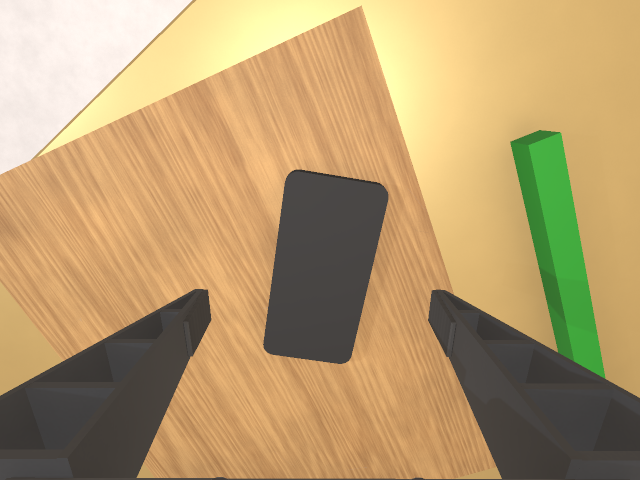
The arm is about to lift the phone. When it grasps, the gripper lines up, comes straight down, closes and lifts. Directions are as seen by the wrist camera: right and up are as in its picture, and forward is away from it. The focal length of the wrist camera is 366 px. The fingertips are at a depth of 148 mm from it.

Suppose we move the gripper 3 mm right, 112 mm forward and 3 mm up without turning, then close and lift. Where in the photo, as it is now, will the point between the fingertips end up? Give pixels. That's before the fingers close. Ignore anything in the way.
[323, 272]

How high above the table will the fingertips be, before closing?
5 mm

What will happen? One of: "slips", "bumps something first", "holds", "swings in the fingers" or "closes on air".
holds

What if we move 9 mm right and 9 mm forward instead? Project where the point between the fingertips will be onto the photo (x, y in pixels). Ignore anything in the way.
[340, 301]

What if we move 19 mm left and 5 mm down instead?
[271, 316]

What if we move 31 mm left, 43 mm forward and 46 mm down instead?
[260, 378]

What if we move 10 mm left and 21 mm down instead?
[294, 357]
